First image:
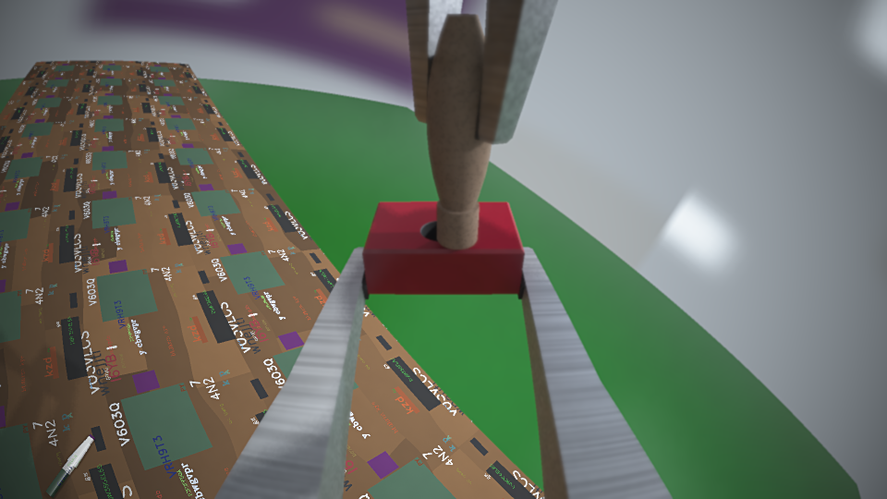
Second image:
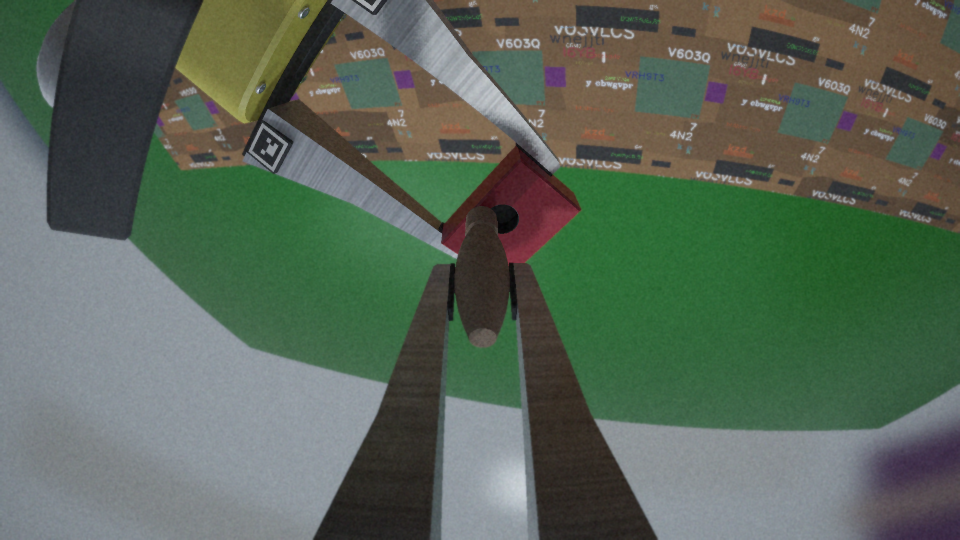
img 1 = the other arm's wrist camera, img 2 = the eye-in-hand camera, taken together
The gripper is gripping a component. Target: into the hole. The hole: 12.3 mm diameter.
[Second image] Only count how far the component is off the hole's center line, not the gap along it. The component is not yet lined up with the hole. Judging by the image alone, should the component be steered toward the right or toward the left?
Toward the right
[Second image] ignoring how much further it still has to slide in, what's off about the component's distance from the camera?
it's too close
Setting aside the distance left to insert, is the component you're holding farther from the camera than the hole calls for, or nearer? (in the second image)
Nearer
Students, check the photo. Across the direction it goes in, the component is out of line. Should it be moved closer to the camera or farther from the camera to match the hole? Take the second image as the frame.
Farther
